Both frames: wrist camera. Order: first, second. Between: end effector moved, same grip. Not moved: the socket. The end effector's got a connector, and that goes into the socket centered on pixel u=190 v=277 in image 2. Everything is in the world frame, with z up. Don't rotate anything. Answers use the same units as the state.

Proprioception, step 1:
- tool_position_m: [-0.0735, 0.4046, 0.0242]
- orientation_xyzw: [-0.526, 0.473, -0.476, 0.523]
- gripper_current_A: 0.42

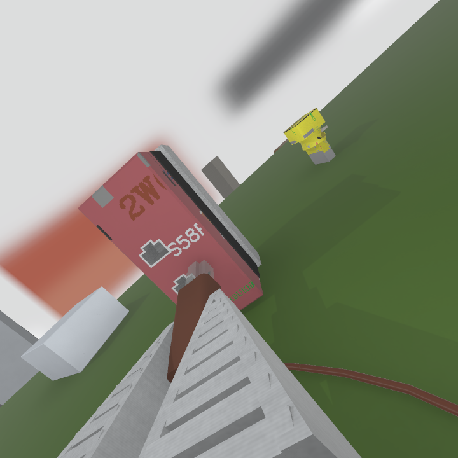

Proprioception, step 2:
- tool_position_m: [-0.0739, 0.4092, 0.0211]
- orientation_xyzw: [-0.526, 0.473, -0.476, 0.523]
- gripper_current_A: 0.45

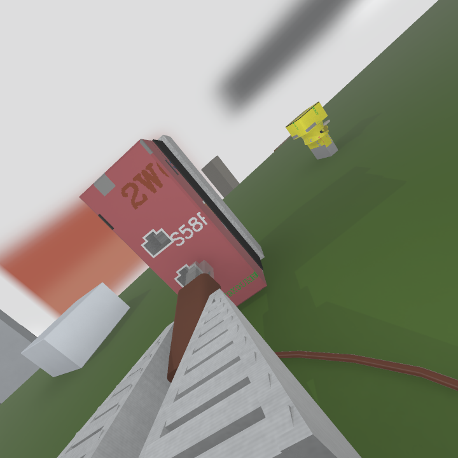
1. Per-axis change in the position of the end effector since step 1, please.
[-0.0004, 0.0046, -0.0031]
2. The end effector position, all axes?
[-0.0739, 0.4092, 0.0211]
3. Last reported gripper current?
0.45 A
